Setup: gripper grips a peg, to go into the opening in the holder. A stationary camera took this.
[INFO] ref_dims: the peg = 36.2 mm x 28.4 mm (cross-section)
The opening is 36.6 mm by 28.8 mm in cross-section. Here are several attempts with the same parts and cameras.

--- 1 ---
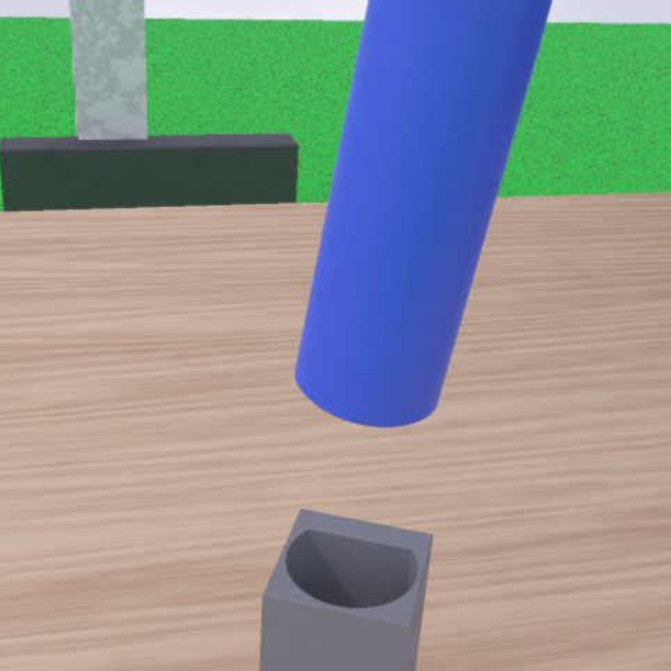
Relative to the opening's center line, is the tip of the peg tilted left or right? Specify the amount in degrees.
left, 7 deg

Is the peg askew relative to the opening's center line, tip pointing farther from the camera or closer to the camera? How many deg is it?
farther, 2 deg

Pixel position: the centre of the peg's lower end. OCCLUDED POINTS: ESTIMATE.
(365, 387)

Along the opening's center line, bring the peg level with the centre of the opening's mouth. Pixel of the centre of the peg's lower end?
(349, 569)

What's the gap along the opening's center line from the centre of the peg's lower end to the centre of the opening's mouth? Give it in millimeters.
57 mm

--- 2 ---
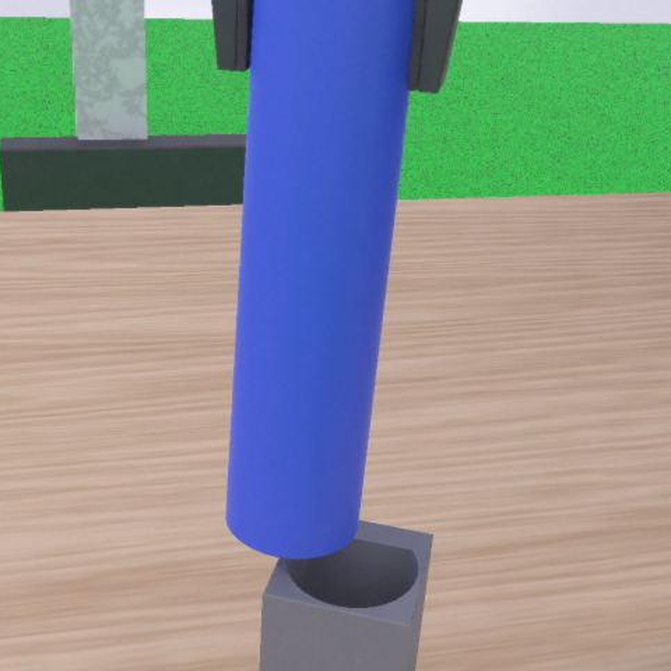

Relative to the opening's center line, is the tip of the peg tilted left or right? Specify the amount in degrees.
left, 1 deg

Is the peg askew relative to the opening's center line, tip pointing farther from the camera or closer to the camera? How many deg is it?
closer, 3 deg

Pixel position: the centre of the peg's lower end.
(291, 522)

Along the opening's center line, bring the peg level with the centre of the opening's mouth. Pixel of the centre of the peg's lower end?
(290, 552)

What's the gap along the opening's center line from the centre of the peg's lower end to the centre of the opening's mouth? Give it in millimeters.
11 mm

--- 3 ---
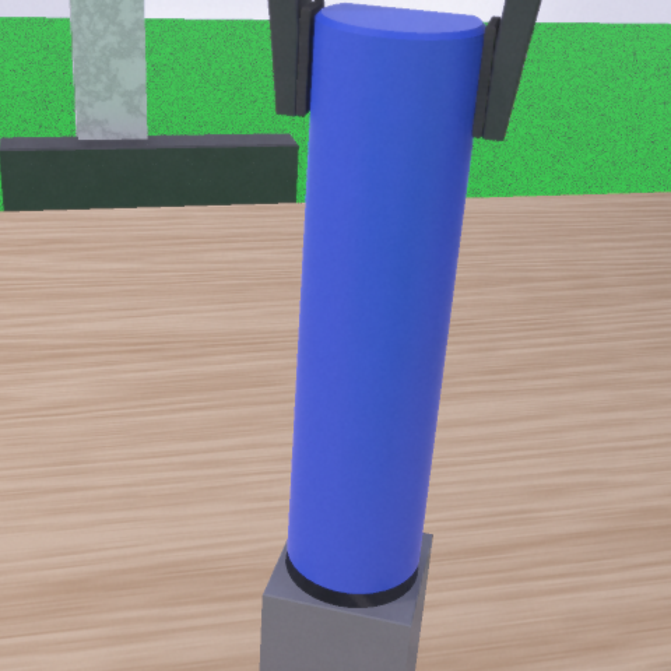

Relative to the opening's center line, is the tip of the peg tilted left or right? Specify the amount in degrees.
0 deg

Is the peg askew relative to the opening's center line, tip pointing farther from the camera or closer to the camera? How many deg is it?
0 deg

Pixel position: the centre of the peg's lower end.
(353, 552)

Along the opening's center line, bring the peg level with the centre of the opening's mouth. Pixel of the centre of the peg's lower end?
(352, 562)

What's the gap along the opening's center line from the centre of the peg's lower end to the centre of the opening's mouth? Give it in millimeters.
4 mm

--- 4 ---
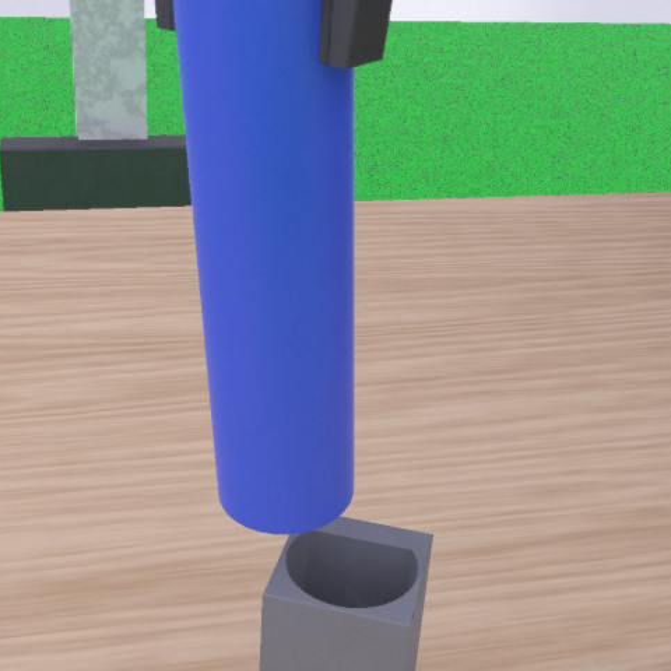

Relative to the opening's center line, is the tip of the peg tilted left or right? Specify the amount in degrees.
right, 4 deg

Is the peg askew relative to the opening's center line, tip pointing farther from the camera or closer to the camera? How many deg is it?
farther, 5 deg

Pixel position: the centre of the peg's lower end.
(286, 491)

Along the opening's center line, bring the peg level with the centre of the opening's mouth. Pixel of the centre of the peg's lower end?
(283, 553)

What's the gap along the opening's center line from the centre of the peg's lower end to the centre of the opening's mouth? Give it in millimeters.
21 mm

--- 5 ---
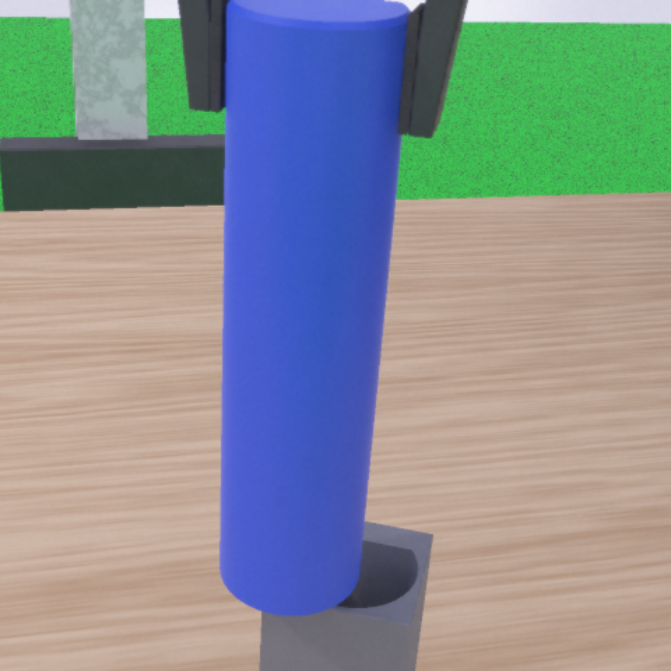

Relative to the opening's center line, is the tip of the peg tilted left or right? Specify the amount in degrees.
0 deg

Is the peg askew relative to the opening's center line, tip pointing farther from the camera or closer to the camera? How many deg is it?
farther, 1 deg

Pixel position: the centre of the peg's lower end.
(289, 569)

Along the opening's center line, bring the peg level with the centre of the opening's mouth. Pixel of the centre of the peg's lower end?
(288, 593)

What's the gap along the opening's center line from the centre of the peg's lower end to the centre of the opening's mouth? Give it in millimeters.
8 mm

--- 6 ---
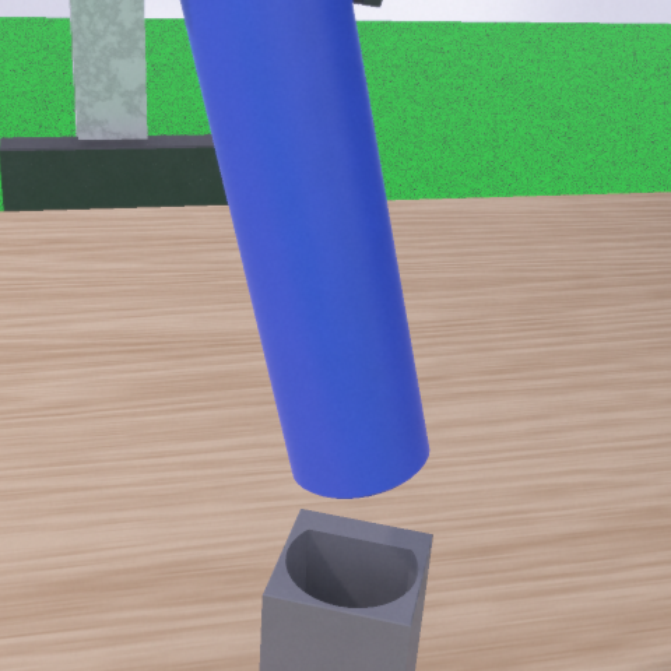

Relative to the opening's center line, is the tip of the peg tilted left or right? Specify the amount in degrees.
right, 14 deg

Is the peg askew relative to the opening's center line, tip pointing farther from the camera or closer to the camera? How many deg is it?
closer, 2 deg

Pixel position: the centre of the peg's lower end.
(361, 461)

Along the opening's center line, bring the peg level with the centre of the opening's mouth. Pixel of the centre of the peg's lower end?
(352, 562)

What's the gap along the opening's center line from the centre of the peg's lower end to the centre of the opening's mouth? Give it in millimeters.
33 mm

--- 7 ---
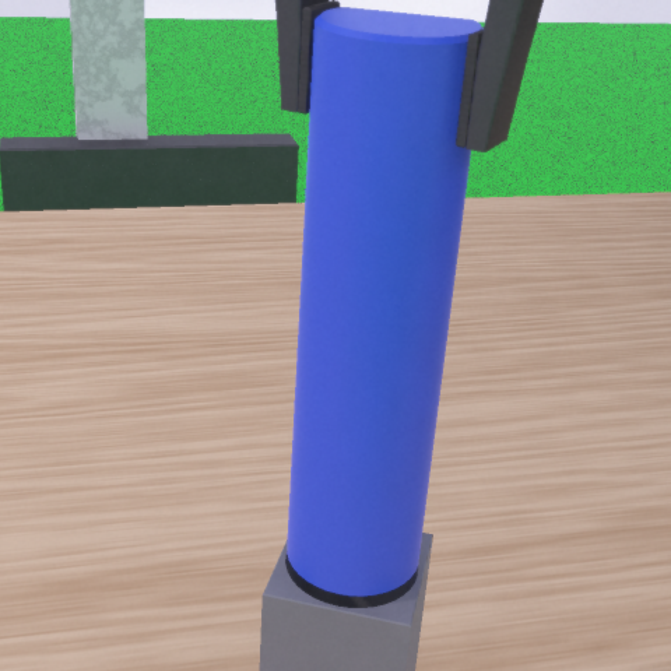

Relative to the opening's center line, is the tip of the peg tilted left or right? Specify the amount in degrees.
0 deg

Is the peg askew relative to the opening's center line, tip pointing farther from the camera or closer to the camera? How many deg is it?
0 deg

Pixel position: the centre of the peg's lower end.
(352, 554)

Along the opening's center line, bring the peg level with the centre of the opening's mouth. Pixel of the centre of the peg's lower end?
(351, 562)

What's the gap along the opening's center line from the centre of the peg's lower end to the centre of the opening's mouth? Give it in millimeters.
3 mm

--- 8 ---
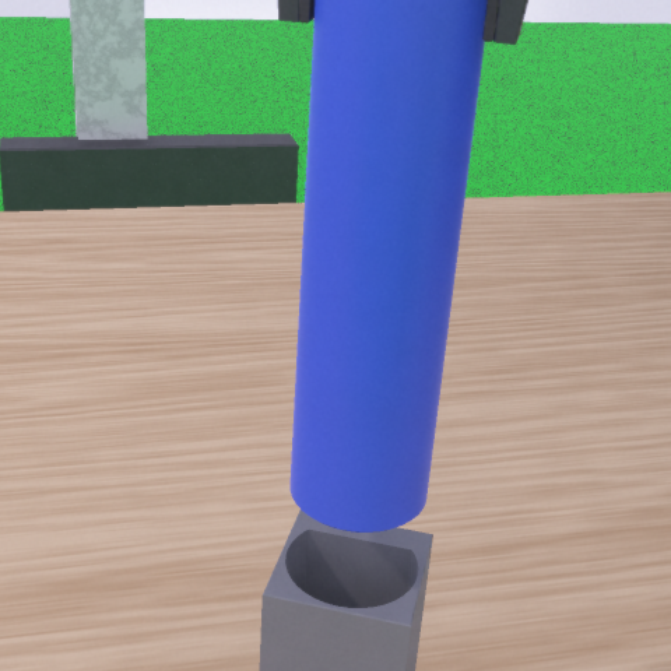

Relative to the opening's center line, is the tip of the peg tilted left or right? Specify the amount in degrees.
0 deg

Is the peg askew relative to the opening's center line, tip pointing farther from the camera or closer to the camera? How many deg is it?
0 deg

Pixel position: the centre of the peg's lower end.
(358, 492)

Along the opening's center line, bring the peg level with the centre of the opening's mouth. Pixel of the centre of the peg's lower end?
(351, 562)

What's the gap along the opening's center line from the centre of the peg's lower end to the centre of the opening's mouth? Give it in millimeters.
23 mm
